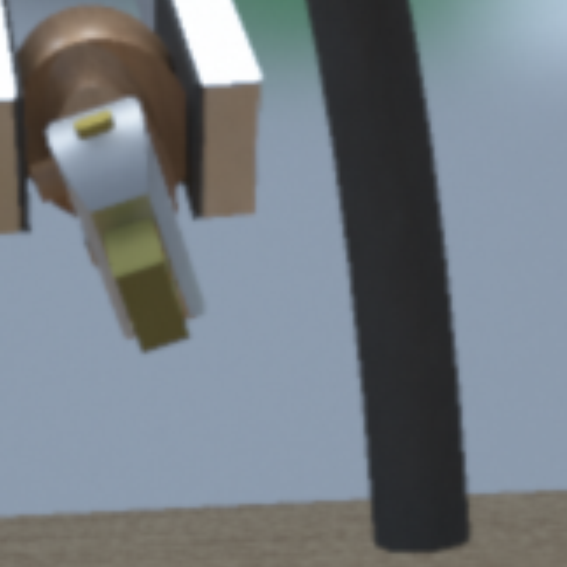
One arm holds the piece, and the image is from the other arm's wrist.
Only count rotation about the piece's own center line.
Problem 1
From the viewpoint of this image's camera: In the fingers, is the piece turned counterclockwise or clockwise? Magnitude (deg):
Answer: counterclockwise, 15.9°
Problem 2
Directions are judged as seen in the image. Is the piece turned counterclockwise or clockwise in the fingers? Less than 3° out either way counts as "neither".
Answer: counterclockwise
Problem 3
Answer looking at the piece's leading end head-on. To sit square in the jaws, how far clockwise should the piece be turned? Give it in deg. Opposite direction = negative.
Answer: 15.9
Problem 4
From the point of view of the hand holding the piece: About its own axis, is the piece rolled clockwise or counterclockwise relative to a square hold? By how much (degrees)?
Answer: clockwise, 15.9°
